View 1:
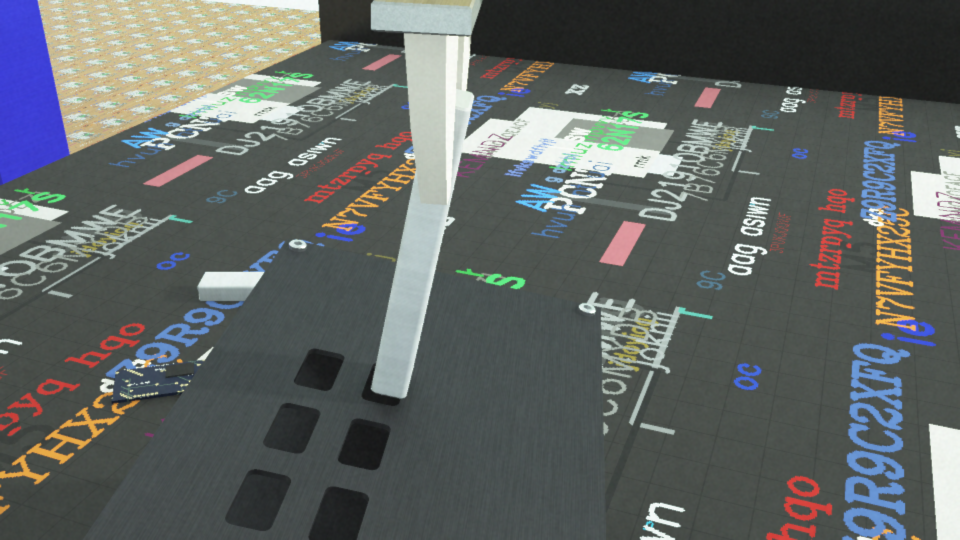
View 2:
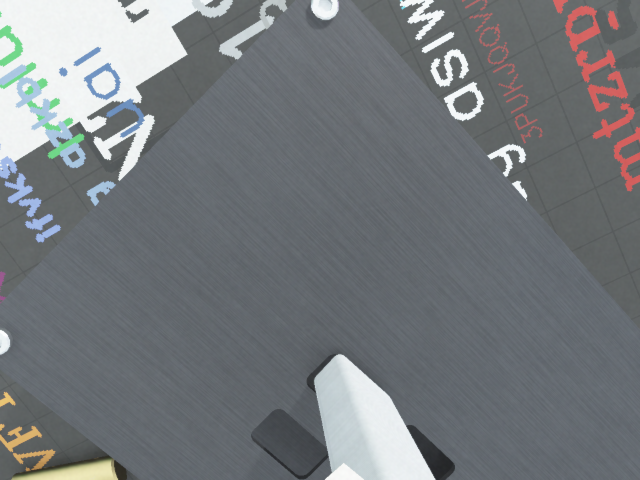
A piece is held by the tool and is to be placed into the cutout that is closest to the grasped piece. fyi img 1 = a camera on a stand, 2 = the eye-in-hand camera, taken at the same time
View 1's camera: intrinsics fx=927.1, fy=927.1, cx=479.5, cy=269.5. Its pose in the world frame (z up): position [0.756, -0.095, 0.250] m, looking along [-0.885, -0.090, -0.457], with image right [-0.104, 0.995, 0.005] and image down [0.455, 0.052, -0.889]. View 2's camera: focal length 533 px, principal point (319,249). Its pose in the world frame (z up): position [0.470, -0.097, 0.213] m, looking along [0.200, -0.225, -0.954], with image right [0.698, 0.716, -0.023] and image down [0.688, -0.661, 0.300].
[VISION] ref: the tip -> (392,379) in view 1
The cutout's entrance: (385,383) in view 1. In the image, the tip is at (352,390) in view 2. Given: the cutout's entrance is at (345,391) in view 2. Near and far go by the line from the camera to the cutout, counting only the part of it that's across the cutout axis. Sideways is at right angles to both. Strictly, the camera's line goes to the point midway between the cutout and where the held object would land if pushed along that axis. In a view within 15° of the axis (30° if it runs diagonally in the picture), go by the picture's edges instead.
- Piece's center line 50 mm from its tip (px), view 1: (424,228)
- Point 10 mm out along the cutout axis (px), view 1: (390,356)
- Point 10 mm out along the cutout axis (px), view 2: (352,409)
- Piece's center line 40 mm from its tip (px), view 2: (383,471)
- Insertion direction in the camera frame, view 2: [-0.11, -0.17, 0.98]
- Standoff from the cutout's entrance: 2.0 mm
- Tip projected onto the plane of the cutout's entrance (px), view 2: (351,386)
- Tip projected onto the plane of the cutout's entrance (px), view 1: (391,385)

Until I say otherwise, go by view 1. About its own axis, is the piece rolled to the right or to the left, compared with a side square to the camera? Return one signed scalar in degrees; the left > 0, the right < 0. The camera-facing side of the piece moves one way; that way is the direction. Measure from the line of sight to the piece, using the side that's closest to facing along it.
2

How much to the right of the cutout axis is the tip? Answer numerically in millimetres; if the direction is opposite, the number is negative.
1.8

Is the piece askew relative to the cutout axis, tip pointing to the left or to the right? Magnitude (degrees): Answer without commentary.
Left, 2 degrees

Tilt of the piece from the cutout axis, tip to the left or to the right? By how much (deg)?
Left, 2 degrees

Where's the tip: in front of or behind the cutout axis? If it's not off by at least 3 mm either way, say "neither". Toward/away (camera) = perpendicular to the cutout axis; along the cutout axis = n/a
neither

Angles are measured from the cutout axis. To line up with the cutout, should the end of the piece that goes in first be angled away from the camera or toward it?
away

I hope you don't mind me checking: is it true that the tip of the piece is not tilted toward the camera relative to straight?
No

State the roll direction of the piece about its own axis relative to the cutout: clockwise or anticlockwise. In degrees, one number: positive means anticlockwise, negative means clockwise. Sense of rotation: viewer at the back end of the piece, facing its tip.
2

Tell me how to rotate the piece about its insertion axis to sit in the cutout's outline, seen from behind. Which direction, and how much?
Clockwise, 2 degrees

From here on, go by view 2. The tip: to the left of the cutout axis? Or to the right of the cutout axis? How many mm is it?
Right, 1.7 mm

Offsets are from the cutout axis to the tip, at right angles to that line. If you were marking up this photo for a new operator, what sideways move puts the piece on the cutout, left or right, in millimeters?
Left, 1.7 mm
